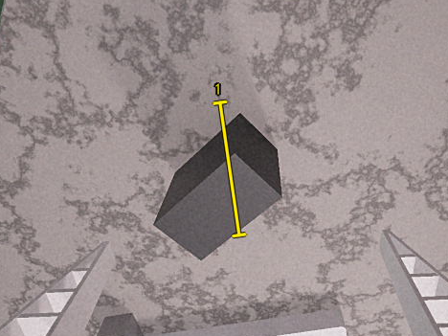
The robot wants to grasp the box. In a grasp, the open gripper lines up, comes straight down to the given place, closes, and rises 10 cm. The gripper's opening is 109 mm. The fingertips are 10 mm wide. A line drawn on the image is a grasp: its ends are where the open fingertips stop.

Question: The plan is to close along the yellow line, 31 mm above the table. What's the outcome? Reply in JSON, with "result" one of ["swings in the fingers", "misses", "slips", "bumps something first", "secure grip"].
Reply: {"result": "secure grip"}
